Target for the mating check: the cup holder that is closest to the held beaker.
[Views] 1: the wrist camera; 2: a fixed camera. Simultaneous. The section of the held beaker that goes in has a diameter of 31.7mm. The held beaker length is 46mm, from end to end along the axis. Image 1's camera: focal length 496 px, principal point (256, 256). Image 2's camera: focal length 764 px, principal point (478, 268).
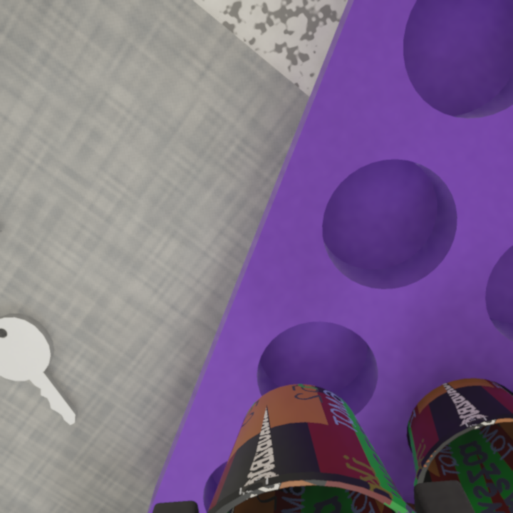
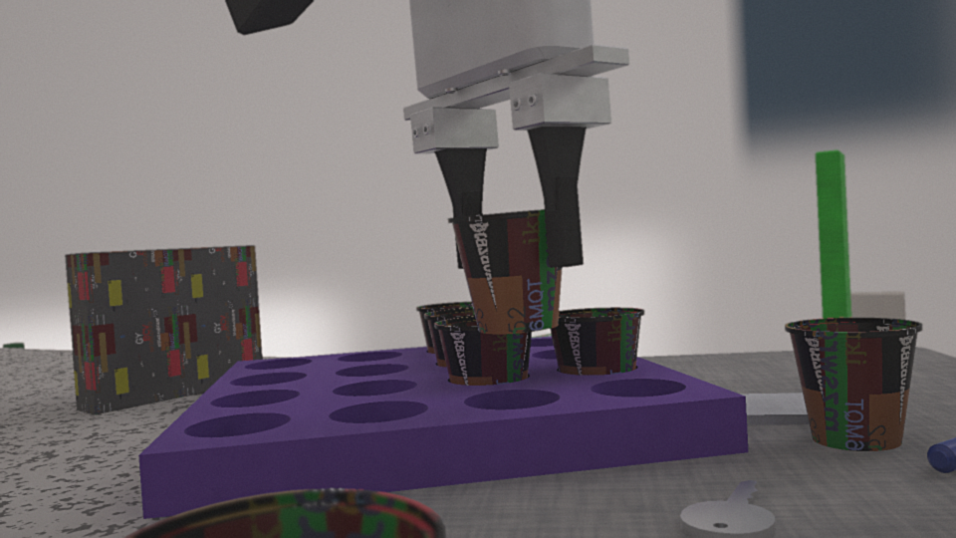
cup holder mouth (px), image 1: (317, 376)
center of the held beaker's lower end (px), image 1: (299, 436)
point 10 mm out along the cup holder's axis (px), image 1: (319, 393)
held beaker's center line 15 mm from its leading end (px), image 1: (302, 474)
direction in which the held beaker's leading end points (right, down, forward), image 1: [0.04, -0.27, 0.96]
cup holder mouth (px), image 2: (511, 399)
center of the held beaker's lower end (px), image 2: (518, 327)
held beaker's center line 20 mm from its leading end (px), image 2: (514, 277)
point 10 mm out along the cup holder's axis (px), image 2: (510, 374)
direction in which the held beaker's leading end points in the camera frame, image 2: [0.09, 0.99, 0.06]
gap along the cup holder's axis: 30 mm
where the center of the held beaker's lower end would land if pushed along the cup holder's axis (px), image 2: (522, 401)
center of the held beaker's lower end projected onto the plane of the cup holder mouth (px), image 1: (294, 377)
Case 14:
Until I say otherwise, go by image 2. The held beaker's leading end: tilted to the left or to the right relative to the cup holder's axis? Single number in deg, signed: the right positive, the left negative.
+2
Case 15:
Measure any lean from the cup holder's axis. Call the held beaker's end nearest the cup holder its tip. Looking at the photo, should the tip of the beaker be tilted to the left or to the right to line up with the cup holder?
To the left.
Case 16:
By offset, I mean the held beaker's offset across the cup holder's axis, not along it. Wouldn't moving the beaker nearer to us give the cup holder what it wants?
No
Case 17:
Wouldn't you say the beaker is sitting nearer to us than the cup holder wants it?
Yes
